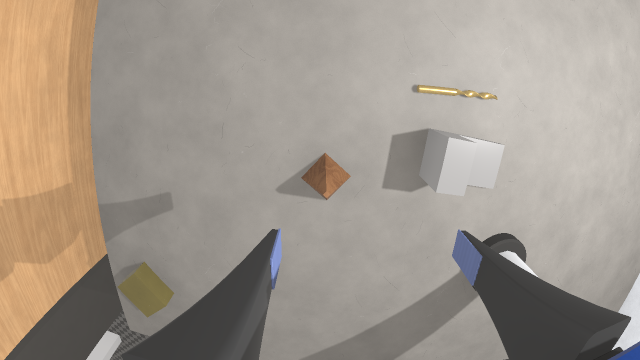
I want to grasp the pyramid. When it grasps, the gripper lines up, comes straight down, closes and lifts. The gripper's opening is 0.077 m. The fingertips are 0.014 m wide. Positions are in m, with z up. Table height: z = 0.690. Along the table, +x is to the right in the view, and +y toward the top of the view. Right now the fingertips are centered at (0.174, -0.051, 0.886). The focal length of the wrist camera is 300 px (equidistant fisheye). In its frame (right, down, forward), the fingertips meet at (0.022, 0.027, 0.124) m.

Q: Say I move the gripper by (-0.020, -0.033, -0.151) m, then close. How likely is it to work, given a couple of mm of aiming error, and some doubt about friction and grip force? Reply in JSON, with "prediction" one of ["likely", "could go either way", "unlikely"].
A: {"prediction": "likely"}

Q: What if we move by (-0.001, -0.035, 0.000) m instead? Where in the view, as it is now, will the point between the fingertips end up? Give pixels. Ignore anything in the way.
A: (363, 305)

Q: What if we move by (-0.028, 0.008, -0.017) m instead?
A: (308, 211)

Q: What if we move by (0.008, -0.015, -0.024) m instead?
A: (378, 245)

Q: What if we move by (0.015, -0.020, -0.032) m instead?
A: (387, 246)

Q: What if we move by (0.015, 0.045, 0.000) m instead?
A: (417, 139)

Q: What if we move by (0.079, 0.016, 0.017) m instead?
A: (553, 219)

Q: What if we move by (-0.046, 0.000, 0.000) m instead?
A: (264, 244)

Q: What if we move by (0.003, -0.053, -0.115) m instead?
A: (351, 230)
